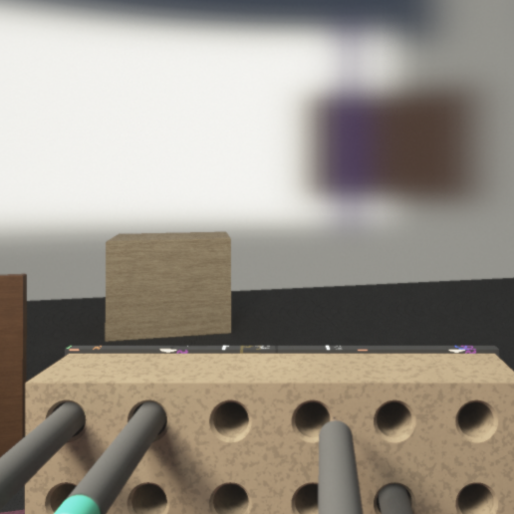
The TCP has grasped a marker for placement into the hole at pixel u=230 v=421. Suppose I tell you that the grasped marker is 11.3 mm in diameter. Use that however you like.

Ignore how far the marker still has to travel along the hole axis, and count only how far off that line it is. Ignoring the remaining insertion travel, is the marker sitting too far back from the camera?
No.
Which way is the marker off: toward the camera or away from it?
Toward the camera, 10.5 mm.
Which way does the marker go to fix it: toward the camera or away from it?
Away from the camera, 10.5 mm.
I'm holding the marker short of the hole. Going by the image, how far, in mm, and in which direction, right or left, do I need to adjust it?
37.8 mm, left
